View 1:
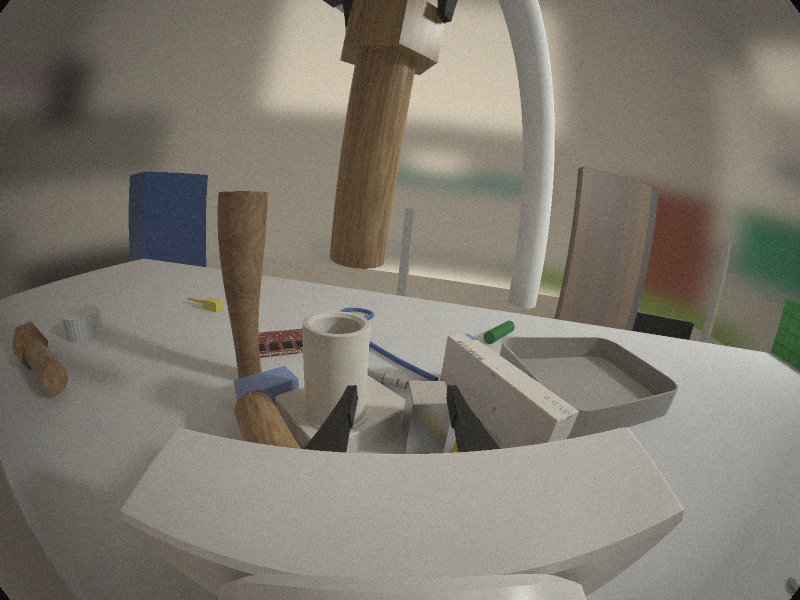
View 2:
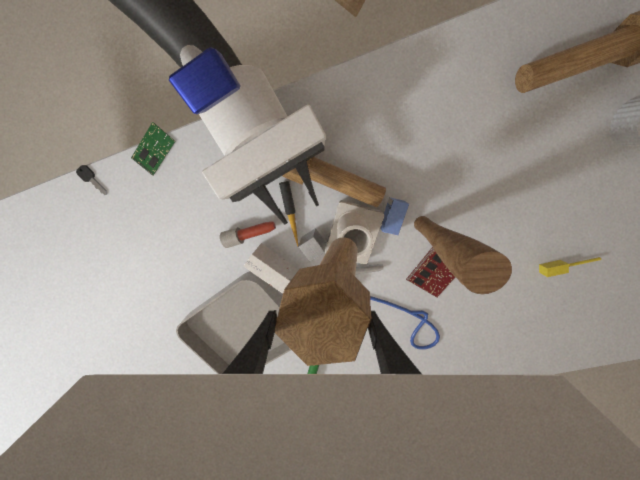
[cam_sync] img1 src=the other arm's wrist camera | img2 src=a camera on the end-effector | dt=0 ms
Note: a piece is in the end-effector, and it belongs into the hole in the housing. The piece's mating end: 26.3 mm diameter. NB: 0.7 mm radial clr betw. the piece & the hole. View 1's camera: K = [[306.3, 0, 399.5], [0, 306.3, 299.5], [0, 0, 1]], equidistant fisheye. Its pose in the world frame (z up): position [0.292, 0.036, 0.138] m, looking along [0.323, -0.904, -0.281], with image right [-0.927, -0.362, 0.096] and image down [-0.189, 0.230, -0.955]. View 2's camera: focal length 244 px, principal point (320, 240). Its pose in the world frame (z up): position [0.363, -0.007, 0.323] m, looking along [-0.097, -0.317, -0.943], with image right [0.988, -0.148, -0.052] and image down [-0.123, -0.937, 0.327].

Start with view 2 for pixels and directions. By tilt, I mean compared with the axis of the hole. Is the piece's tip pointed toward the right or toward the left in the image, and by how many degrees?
Toward the right, 6°

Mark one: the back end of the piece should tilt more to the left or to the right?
right

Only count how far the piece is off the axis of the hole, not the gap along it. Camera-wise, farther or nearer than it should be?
Nearer

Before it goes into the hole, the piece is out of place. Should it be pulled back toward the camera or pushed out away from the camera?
Pushed out

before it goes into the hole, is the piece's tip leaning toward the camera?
no
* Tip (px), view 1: (357, 259)
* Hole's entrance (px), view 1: (336, 322)
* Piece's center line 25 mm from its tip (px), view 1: (363, 207)
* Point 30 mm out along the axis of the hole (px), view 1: (338, 268)
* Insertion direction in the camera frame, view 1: [-0.10, 0.95, 0.28]
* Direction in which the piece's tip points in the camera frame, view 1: [-0.15, 0.90, 0.42]
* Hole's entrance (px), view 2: (355, 242)
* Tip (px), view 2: (343, 251)
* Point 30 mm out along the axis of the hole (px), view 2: (358, 252)
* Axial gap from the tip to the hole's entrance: 37.5 mm
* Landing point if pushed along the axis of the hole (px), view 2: (341, 238)
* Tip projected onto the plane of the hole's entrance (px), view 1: (352, 331)

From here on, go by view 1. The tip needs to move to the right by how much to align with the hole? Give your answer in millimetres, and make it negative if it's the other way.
-8.9

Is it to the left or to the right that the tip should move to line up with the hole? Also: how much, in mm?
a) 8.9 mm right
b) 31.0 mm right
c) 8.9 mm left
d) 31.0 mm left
c
